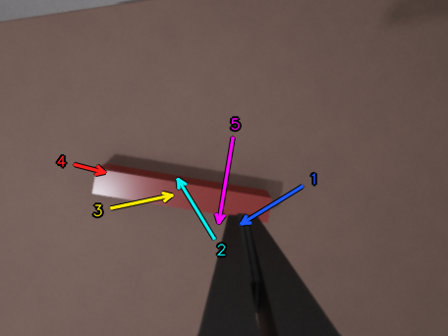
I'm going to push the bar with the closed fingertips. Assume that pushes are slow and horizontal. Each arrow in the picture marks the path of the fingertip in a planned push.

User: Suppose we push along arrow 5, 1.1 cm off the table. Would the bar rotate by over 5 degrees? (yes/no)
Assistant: yes
